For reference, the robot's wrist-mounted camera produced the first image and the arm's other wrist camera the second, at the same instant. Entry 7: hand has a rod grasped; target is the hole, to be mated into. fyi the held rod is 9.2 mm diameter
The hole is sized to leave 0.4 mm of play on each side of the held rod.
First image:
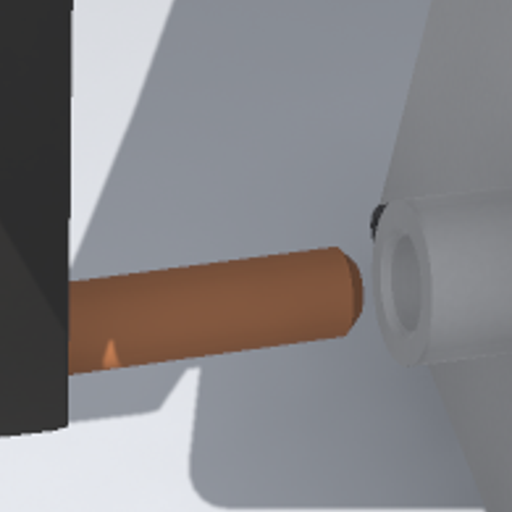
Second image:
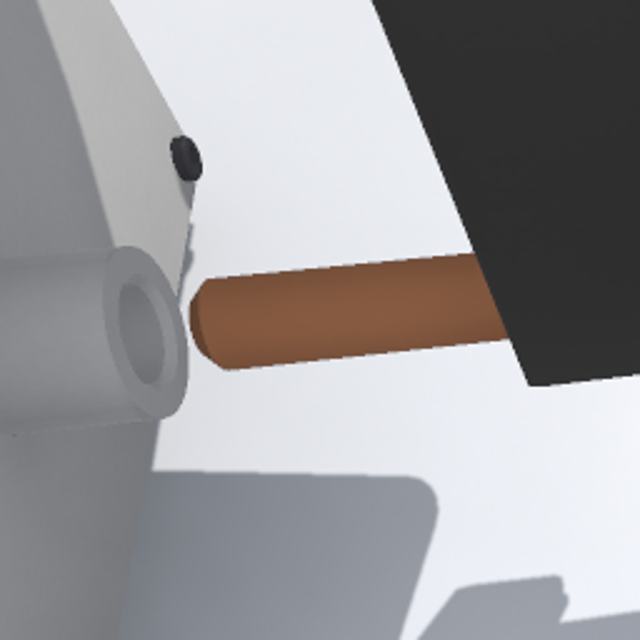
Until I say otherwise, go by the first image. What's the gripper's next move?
It's lined up and straight, so guide it straight in.
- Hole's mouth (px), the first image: (399,284)
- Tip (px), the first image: (353,290)
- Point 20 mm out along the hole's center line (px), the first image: (212,308)
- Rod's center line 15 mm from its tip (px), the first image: (212,309)
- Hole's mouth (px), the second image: (149,333)
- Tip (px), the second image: (201,326)
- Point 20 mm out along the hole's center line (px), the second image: (356,313)
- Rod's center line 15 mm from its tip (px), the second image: (356,310)
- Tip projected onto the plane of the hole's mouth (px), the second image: (148,331)
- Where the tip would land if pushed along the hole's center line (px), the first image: (400,284)
